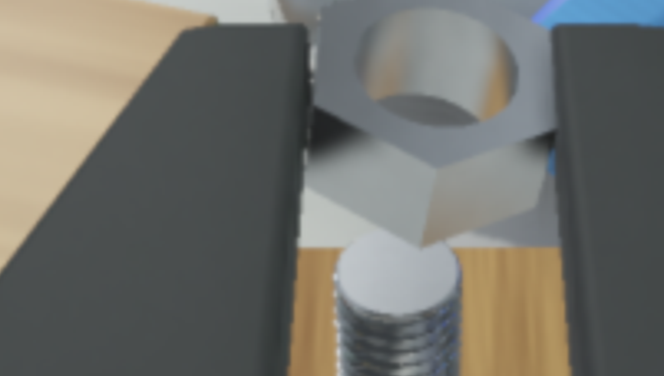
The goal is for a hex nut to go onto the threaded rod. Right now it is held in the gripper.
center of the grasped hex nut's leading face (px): (420, 150)
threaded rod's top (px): (397, 269)
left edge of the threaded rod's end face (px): (334, 270)
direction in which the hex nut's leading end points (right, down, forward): [-0.14, 0.66, 0.74]
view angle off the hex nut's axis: 43°
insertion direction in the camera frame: [0.00, 0.73, 0.68]
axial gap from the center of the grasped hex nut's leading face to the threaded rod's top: 9.8 mm
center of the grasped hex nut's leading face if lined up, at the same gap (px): (395, 150)
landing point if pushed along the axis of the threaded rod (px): (420, 270)
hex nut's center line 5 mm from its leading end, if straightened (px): (419, 83)
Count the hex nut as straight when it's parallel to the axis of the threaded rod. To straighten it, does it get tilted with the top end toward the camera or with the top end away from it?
Top away
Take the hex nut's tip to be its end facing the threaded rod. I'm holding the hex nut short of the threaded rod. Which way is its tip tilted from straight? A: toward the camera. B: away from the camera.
B
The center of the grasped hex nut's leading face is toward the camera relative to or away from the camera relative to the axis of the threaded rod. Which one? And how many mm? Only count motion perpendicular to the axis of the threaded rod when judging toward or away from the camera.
0.0 mm
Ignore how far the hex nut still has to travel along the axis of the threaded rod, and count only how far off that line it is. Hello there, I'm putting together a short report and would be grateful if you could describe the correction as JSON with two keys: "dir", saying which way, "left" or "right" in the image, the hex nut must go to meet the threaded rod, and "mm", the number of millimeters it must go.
{"dir": "left", "mm": 1.4}
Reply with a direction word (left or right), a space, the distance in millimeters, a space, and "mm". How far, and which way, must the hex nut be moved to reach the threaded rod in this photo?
left 1.4 mm
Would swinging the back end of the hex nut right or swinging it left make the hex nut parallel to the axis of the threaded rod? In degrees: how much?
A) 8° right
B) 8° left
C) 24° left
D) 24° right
B
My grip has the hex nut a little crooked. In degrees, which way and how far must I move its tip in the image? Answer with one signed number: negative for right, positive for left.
-8°
